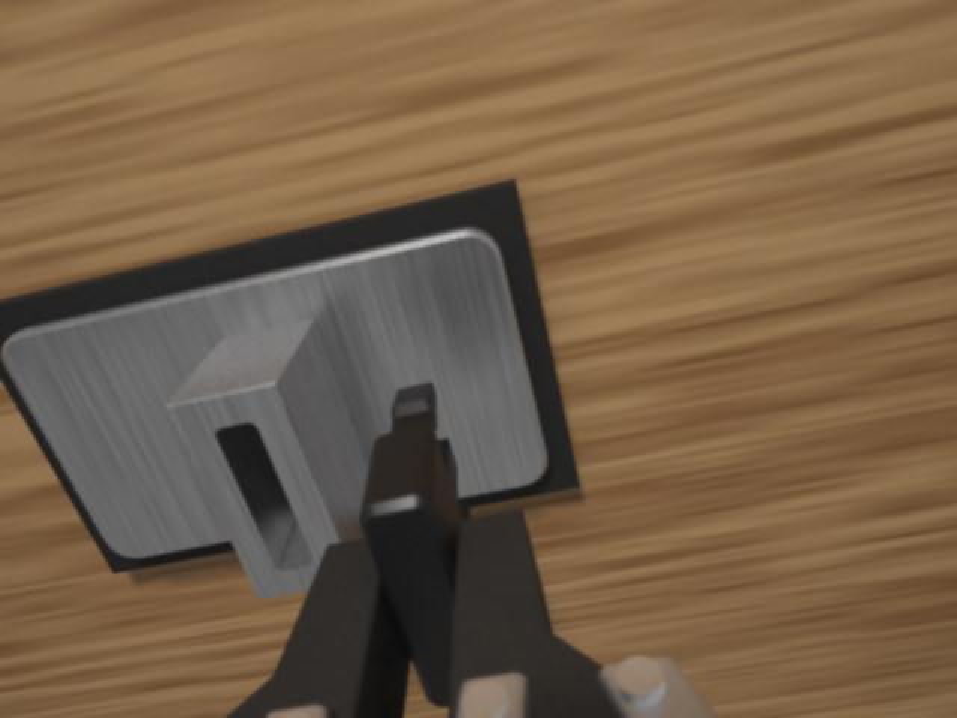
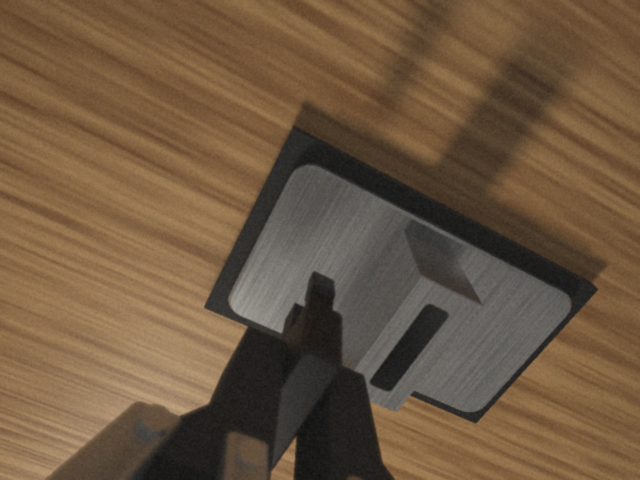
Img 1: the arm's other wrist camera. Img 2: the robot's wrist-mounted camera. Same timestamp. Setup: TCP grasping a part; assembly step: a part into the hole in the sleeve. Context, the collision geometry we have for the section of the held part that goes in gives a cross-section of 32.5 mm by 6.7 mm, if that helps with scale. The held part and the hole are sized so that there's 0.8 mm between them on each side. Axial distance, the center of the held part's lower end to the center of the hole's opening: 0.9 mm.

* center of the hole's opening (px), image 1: (266, 500)
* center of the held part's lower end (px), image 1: (435, 455)
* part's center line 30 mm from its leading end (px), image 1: (431, 566)
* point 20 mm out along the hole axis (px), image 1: (232, 573)
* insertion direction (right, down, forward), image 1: [0.01, -0.42, 0.91]
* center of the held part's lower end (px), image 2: (300, 314)
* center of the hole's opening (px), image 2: (407, 349)
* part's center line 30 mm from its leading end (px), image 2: (288, 387)
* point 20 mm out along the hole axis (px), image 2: (420, 399)
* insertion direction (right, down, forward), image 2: [0.01, -0.42, 0.91]
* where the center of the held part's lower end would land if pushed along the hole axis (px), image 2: (300, 313)
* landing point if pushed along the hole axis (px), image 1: (435, 452)

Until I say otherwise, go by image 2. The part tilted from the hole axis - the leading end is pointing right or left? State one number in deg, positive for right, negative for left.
2

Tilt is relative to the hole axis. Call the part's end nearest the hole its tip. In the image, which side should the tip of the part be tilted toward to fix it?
Left

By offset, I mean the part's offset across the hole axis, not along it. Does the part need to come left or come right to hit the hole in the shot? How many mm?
Right, 30.2 mm

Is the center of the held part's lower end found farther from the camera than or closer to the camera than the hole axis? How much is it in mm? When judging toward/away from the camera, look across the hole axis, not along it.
closer, 16.5 mm

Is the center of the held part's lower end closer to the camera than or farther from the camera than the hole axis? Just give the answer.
closer

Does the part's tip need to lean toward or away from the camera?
It needs to lean toward the camera.

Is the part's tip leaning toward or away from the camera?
It's leaning away from the camera.

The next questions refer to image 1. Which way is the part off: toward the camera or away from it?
Toward the camera, 20.8 mm.

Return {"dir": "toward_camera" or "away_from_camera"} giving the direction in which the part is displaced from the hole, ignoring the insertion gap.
{"dir": "toward_camera"}
